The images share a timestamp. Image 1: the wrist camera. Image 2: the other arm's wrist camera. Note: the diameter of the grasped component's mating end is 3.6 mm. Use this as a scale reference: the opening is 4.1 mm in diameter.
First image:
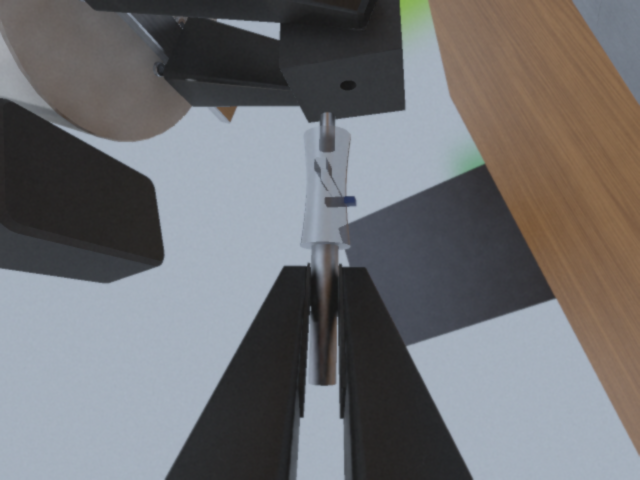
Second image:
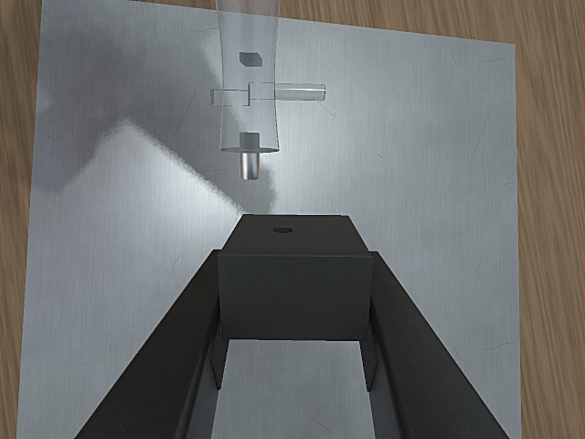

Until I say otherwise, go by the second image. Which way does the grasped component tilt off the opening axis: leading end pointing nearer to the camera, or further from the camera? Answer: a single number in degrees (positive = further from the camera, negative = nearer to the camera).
+2.0
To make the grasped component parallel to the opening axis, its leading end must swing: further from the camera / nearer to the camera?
nearer
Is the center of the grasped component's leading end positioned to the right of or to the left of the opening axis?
left
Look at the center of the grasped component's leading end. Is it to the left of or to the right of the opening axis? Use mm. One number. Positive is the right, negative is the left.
-6.3
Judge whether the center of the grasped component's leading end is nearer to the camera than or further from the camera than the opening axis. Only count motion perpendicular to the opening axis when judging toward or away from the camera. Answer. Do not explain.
nearer
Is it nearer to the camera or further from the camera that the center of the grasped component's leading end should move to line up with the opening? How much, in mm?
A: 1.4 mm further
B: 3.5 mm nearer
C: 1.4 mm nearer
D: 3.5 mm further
D
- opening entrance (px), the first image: (348, 85)
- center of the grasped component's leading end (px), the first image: (327, 116)
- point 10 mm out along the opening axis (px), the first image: (349, 122)
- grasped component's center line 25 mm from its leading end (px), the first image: (325, 221)
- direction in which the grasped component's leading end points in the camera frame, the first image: [0.02, -0.98, 0.19]
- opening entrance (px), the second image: (283, 230)
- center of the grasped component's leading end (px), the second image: (250, 178)
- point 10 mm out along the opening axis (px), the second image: (283, 181)
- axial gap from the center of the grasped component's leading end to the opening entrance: 11.2 mm
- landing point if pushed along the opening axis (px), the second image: (251, 235)
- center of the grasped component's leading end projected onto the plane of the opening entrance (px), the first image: (327, 73)
